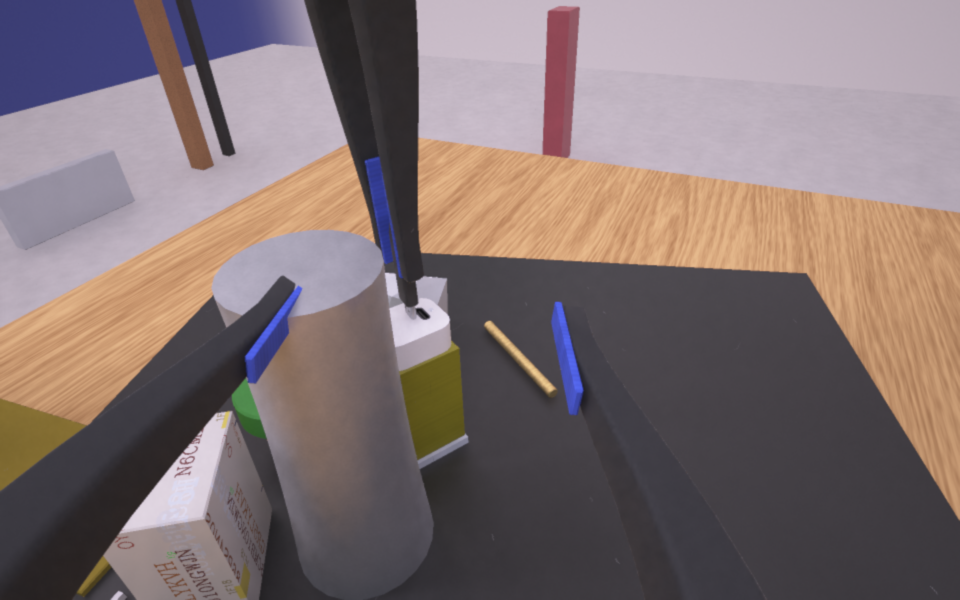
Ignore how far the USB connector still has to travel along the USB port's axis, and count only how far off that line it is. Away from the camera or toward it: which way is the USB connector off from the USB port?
toward
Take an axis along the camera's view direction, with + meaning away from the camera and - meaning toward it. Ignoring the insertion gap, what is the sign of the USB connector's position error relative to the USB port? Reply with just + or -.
-
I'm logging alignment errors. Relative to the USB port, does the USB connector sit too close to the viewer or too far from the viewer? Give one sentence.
It sits too close to the viewer.
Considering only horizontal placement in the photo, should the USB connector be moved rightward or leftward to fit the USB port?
It should be moved rightward.
